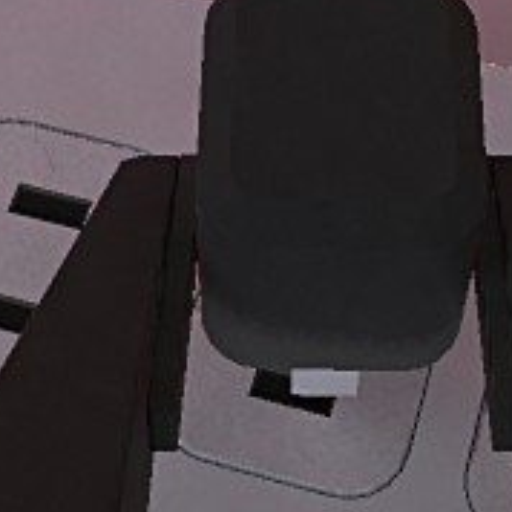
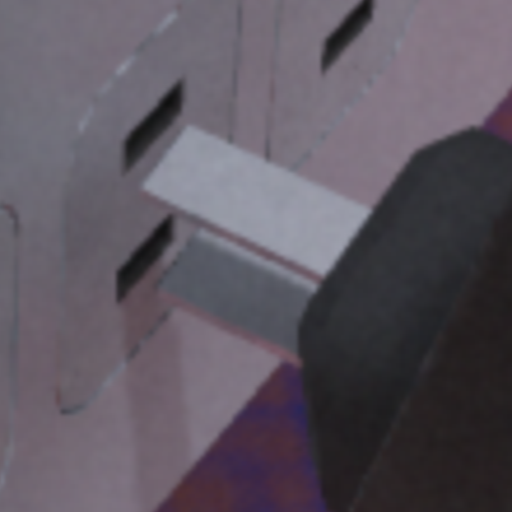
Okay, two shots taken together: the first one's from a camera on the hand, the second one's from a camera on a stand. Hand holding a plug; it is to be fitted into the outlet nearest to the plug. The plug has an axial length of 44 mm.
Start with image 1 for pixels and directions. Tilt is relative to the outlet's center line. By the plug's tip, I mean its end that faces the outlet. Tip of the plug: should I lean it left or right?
Right.

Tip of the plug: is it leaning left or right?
Left.

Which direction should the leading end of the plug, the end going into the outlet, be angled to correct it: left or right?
right

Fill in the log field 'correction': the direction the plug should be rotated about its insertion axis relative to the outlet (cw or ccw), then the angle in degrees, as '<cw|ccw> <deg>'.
cw 15.5

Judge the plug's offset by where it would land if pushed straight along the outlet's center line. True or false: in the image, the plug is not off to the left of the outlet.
True

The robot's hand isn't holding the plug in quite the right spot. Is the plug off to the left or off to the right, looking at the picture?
It's off to the right.

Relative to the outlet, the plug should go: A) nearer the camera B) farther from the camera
B

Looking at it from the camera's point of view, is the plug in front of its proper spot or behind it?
front
